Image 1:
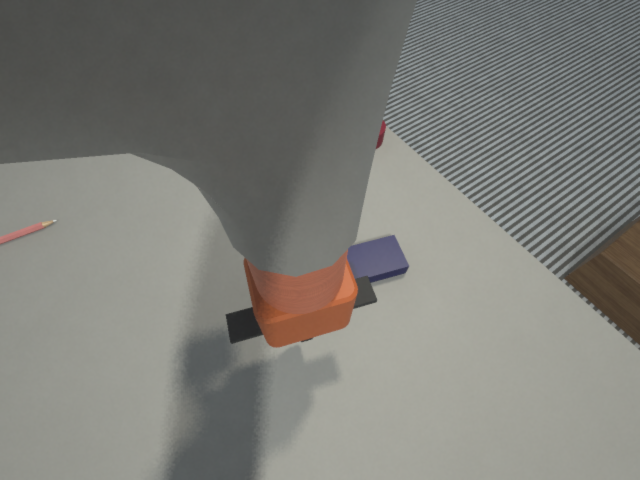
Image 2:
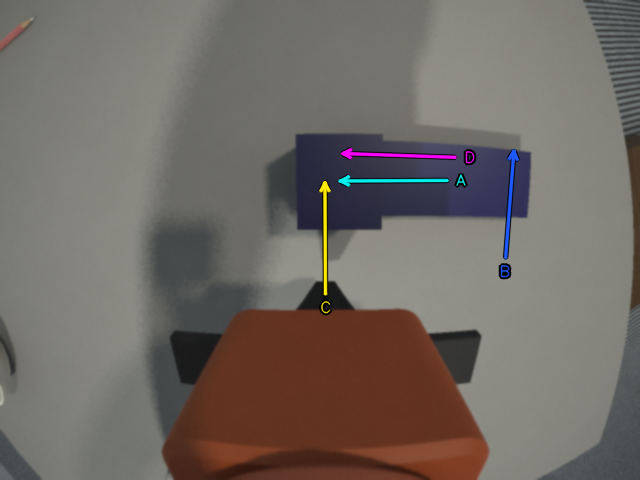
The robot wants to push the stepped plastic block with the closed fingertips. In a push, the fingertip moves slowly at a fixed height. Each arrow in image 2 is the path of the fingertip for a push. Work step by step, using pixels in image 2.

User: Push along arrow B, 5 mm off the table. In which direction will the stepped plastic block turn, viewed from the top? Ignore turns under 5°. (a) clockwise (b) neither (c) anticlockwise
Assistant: Center of mass: (397, 178)
Path: (505, 257) to (513, 151)
Looking along the push, its line passes 81 mm right of the center of mass.
Pushing on the right turns it counterclockwise.
Answer: c
